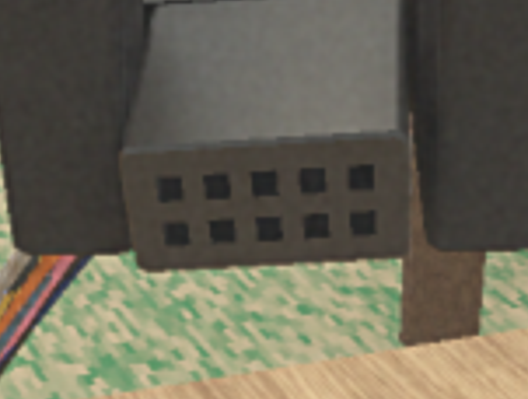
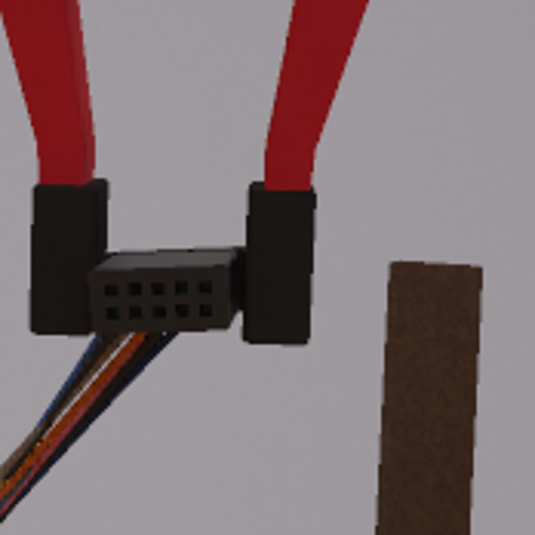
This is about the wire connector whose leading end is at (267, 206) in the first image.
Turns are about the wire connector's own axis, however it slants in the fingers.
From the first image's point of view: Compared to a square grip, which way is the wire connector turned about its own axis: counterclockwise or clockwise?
counterclockwise

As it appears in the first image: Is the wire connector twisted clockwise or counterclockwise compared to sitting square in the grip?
counterclockwise

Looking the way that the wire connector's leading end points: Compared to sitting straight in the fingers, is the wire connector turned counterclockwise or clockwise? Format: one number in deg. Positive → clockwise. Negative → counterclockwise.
5

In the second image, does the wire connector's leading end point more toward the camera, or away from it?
toward

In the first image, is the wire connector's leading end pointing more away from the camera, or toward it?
toward

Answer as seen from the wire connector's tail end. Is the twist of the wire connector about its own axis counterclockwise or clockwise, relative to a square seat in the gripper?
clockwise
